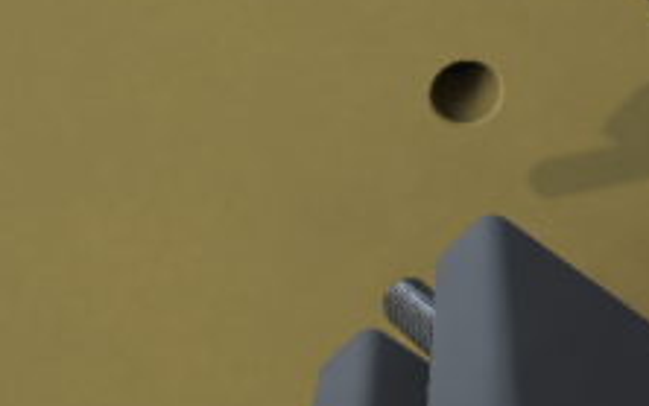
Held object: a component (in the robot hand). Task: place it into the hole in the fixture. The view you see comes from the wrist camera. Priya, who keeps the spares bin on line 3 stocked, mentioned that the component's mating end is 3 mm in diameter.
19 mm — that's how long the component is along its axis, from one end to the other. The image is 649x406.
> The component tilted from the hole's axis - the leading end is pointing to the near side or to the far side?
far side
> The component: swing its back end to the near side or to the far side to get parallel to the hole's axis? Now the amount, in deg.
far side, 8°
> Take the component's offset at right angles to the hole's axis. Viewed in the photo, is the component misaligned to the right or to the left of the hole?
Left
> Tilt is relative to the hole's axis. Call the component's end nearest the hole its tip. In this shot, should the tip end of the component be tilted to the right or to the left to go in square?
It should be tilted to the right.
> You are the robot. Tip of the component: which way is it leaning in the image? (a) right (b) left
b
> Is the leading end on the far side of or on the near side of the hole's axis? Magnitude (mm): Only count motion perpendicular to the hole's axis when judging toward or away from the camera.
far side, 4.8 mm
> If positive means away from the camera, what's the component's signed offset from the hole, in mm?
+4.8 mm
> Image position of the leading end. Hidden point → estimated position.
[405, 301]
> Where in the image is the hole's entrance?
[466, 93]
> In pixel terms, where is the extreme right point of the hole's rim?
[500, 85]
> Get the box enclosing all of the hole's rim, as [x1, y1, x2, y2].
[432, 62, 500, 124]
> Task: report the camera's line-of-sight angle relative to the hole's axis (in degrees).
27°
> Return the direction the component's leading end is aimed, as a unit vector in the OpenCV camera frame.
[-0.42, -0.18, 0.89]
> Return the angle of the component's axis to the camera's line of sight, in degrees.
29°
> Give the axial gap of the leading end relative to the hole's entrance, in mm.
14.3 mm
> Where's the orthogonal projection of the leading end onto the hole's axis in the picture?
[499, 202]
